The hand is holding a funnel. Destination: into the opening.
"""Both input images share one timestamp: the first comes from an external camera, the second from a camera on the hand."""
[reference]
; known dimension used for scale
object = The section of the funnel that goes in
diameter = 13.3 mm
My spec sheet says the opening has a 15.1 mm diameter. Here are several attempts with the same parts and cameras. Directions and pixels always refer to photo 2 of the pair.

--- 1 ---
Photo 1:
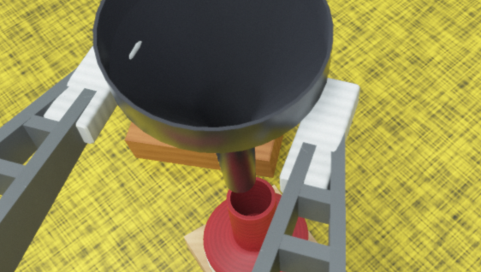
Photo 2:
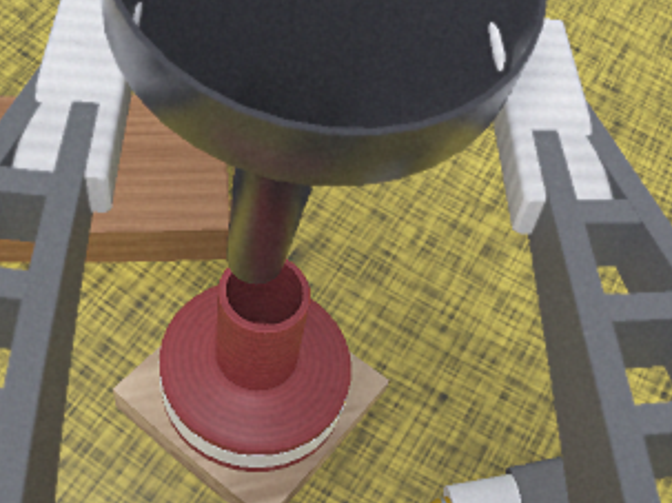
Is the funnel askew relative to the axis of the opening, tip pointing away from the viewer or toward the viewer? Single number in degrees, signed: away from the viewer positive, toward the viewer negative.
5
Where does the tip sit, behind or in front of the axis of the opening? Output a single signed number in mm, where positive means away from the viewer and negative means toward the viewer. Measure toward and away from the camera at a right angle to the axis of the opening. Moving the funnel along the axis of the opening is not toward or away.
-1.4
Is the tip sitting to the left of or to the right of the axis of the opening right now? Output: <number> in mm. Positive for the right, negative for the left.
-2.5
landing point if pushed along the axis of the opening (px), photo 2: (251, 295)

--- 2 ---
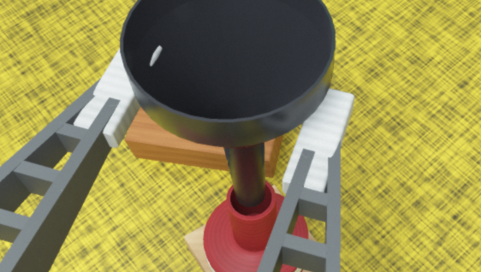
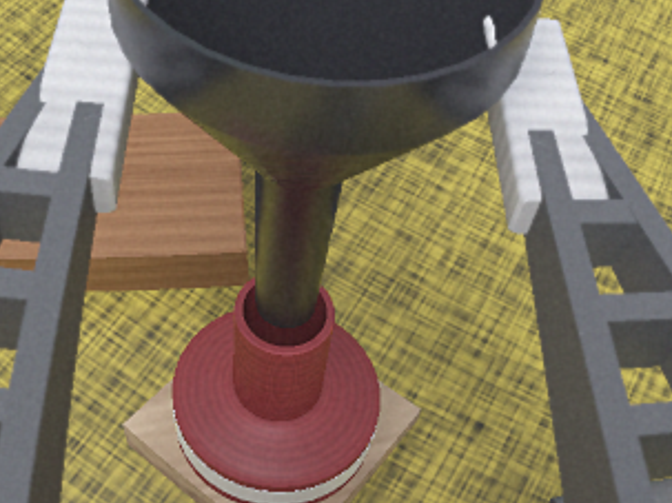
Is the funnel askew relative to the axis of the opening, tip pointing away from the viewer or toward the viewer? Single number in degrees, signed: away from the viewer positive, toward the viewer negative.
0
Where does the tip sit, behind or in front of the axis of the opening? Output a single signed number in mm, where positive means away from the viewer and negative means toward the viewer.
0.0
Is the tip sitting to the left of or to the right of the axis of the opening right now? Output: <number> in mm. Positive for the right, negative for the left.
0.0
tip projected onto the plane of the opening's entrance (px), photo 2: (284, 310)

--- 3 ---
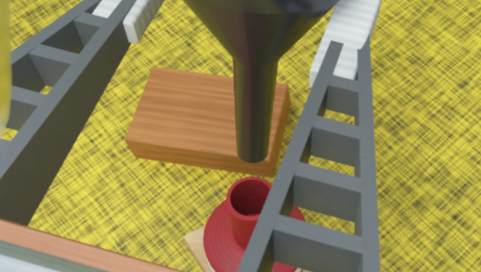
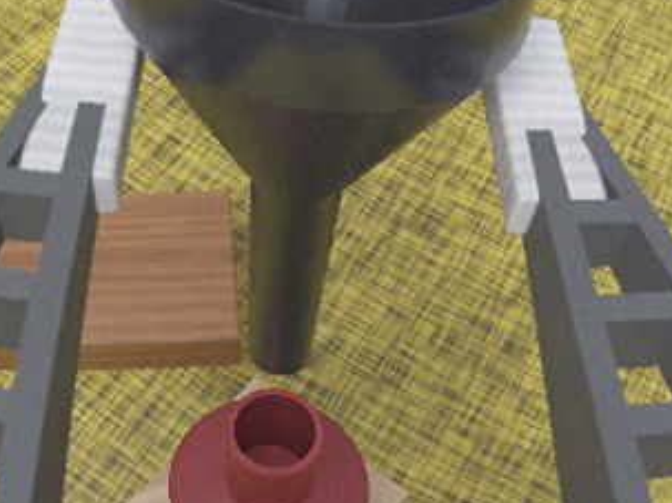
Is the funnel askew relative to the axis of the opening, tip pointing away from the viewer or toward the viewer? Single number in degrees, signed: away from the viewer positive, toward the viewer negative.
-12
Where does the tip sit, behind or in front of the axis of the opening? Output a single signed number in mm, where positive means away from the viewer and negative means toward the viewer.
6.0
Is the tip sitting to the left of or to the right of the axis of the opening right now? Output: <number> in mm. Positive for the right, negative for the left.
-0.7
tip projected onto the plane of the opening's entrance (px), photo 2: (274, 401)

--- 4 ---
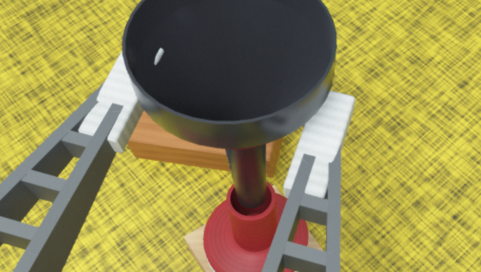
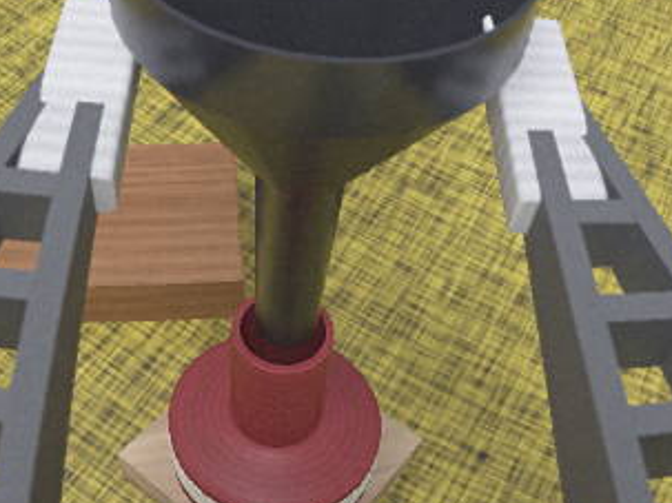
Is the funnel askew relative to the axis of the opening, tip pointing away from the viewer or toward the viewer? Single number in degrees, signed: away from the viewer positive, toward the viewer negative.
0
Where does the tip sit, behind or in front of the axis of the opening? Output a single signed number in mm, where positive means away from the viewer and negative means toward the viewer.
0.0
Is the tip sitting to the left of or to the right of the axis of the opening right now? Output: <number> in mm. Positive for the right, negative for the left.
0.5
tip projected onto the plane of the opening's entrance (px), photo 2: (285, 329)
